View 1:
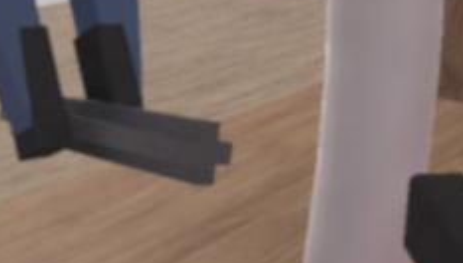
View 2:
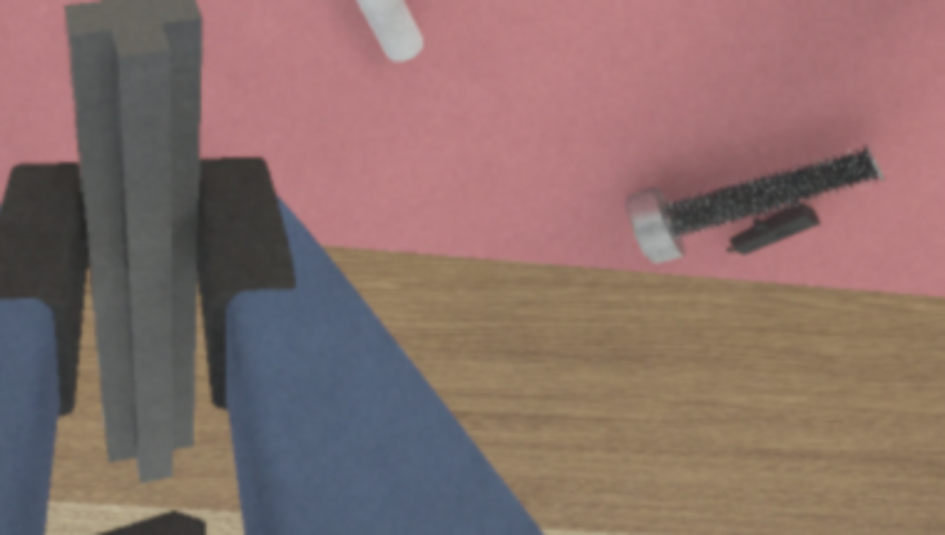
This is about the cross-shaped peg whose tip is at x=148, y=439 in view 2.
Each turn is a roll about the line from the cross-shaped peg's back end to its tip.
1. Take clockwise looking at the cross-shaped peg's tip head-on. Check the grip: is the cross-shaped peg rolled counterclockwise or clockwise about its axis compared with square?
Clockwise

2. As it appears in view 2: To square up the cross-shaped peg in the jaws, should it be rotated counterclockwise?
No

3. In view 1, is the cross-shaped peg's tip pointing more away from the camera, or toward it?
Toward
